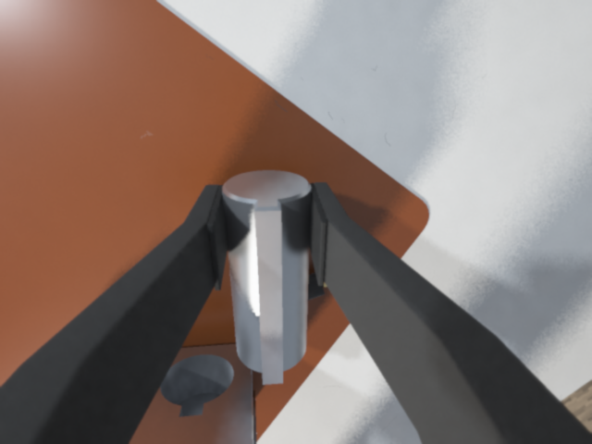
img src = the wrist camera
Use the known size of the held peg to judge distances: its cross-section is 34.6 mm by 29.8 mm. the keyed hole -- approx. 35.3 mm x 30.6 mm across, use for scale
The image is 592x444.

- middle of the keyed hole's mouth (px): x=197, y=377
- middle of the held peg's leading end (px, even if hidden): x=271, y=345
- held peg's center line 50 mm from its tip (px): x=268, y=246
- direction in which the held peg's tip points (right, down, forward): [-0.01, 0.90, 0.44]
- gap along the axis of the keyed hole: 13.8 mm
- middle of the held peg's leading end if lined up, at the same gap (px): x=195, y=350
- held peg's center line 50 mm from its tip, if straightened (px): x=270, y=236
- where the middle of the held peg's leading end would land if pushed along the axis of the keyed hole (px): x=272, y=372

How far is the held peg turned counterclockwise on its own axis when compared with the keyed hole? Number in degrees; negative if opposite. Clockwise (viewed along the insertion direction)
-3

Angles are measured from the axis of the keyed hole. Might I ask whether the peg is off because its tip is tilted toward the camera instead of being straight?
No

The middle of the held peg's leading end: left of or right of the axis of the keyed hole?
right

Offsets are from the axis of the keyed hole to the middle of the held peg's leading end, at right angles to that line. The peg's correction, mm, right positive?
-32.0 mm
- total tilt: 10°
